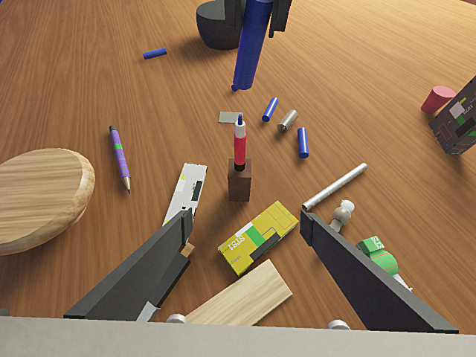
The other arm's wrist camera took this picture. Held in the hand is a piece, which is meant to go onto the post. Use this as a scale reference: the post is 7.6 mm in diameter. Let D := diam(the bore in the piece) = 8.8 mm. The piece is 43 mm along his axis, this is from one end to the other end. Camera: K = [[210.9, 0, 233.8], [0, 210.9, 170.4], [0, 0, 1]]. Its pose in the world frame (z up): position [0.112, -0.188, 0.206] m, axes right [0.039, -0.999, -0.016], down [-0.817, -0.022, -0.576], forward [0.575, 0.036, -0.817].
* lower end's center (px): (242,83)
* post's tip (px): (240,115)
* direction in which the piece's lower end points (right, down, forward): [-0.15, 0.47, 0.87]
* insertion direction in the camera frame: [0.02, 0.58, 0.82]
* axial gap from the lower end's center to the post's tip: 24.5 mm
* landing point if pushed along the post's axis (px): (241,116)
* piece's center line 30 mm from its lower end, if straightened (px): (243,25)

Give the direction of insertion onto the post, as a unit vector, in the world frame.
[0.00, 0.00, -1.00]

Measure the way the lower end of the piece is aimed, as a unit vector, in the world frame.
[0.11, 0.17, -0.98]

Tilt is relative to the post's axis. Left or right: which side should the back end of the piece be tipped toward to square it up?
Left

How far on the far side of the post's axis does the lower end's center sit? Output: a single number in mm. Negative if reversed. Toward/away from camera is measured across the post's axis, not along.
-1.1

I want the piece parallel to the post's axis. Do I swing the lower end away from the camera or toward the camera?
toward

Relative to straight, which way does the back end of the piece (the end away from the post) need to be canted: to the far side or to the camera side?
Far side
